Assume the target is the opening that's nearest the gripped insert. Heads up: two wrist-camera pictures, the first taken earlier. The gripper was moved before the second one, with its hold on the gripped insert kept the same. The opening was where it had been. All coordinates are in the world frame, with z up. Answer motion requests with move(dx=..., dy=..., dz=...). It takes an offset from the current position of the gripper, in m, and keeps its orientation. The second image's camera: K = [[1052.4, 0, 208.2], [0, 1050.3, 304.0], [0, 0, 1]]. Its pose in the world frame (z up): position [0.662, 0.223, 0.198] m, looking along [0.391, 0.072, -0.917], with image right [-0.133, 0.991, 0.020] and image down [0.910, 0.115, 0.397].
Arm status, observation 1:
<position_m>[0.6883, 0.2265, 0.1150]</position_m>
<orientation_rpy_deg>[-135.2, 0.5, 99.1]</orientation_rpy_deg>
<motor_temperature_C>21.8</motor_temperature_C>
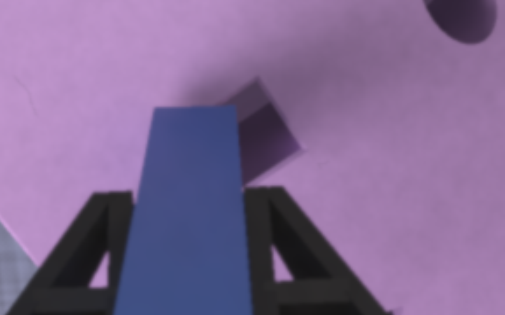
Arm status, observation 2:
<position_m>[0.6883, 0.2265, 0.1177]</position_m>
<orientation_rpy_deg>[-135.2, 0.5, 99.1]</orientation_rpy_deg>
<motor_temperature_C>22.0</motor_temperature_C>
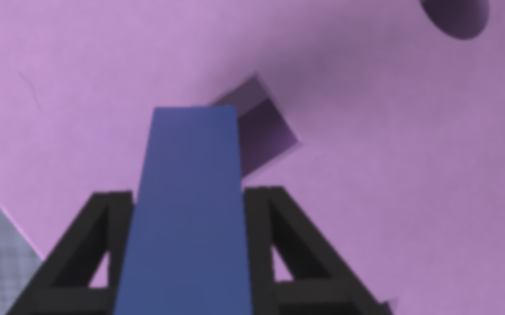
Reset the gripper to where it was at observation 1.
move(dx=0.0000, dy=0.0000, dz=-0.0027)
